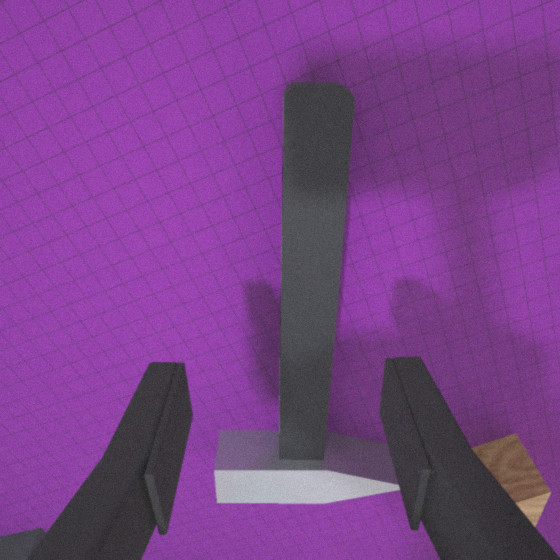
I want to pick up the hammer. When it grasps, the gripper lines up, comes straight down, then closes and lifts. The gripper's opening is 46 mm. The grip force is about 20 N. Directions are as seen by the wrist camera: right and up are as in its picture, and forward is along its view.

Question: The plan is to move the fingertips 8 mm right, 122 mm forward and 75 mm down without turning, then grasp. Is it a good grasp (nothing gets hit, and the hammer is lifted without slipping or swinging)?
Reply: No.

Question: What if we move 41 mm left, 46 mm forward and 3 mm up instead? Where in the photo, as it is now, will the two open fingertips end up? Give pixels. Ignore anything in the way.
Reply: (95, 349) and (229, 346)

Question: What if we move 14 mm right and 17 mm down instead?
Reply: (249, 459) and (441, 455)

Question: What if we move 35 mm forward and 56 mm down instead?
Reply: (211, 538) and (356, 536)
